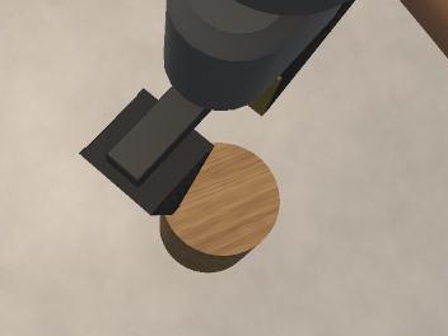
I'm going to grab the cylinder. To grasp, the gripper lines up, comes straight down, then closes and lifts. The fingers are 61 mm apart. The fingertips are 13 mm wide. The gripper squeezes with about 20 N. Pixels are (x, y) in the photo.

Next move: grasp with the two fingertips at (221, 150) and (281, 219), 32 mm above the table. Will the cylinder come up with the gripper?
No
